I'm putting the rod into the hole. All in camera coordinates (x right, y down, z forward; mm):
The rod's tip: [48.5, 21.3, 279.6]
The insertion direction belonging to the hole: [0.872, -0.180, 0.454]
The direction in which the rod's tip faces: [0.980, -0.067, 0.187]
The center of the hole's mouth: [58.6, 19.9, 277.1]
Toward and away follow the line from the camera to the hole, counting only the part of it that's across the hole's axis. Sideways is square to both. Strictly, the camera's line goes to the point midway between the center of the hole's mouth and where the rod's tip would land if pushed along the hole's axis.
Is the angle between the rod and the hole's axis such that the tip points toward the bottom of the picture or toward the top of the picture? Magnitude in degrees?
down, 10°

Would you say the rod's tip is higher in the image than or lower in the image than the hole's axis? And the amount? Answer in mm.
higher, 2 mm

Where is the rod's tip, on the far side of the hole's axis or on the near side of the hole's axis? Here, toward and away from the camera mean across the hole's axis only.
far side

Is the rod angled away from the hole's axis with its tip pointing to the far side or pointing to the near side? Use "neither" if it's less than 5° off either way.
near side
